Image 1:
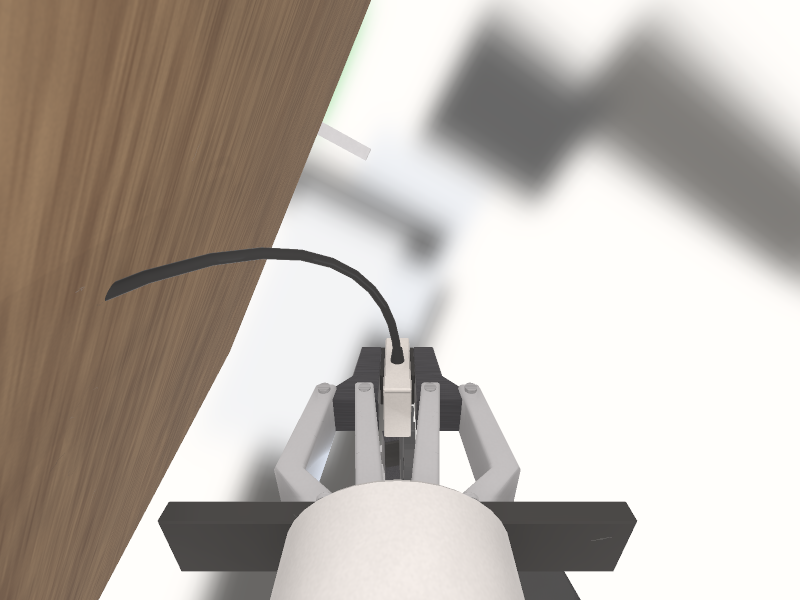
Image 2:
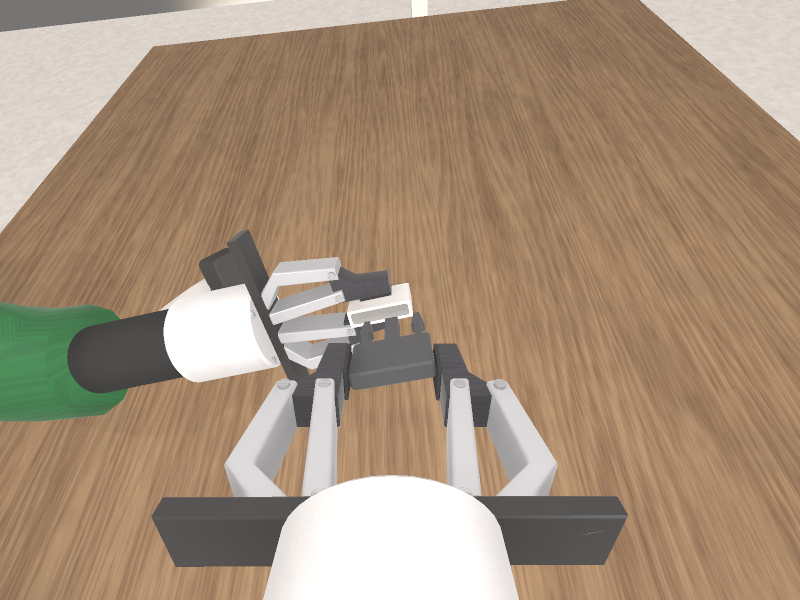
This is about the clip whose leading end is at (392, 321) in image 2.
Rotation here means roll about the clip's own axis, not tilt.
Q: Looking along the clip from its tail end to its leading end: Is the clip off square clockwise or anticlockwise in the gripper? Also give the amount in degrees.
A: Anticlockwise, 12°
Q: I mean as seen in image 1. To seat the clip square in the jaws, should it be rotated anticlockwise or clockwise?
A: Anticlockwise
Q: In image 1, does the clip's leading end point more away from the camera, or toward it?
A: Toward
